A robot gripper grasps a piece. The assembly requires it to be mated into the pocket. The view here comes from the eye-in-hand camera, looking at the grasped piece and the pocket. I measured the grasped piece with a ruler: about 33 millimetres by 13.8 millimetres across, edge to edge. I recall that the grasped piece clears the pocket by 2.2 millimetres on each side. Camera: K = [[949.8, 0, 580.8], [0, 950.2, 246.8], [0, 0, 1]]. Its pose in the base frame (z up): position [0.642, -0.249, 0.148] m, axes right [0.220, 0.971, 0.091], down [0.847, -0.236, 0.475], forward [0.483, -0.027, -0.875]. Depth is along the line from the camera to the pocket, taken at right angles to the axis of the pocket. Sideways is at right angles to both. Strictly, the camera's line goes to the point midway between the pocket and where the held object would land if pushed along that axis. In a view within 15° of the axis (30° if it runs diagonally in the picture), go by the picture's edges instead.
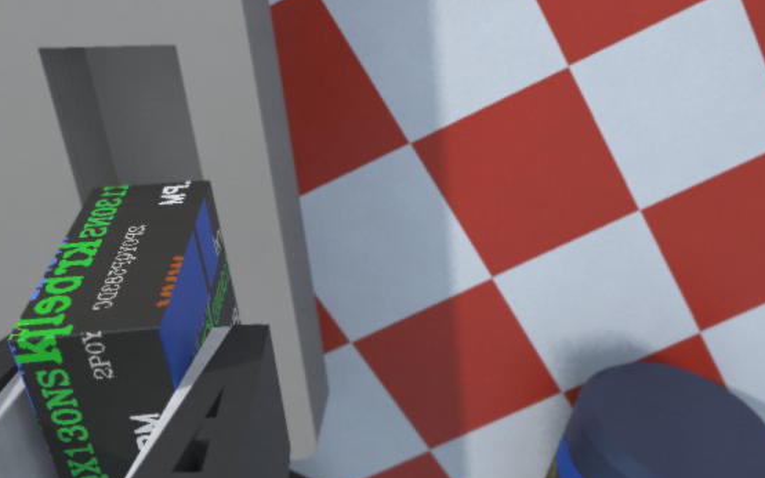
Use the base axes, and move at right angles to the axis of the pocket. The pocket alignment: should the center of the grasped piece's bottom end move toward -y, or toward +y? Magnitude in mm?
7.4 mm -y
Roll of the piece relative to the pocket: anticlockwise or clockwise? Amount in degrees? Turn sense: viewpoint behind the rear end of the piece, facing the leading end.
0°
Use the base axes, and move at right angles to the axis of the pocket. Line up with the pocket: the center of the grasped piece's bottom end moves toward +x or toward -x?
-x
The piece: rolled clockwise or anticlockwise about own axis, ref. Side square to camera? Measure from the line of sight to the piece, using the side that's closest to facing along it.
Anticlockwise
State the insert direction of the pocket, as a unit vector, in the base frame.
[0.00, 0.00, -1.00]
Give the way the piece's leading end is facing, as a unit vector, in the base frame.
[-0.06, -0.08, -1.00]
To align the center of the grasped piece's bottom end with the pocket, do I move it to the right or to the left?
Left
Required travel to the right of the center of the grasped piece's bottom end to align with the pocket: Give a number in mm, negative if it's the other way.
-13.3
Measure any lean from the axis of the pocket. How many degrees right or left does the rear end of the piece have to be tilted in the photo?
5° left.
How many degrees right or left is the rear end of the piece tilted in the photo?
5° right.
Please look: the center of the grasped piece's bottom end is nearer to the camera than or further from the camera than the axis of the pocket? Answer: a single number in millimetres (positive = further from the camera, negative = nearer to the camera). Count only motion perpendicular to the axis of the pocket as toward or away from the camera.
1.3
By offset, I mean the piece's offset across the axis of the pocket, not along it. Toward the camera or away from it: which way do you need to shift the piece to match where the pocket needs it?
Toward
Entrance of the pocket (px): [137, 171]
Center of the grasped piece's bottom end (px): [180, 294]
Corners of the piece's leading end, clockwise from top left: [93, 187], [210, 179], [254, 385], [153, 396]
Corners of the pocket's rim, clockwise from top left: [37, 47], [175, 44], [224, 279], [103, 284]
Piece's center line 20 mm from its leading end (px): [149, 389]
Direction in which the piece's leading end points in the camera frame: [-0.18, -0.51, 0.84]
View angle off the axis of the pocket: 30°
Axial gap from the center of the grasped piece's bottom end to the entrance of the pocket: 20.0 mm
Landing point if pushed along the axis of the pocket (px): [217, 225]
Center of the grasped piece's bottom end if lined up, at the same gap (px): [87, 235]
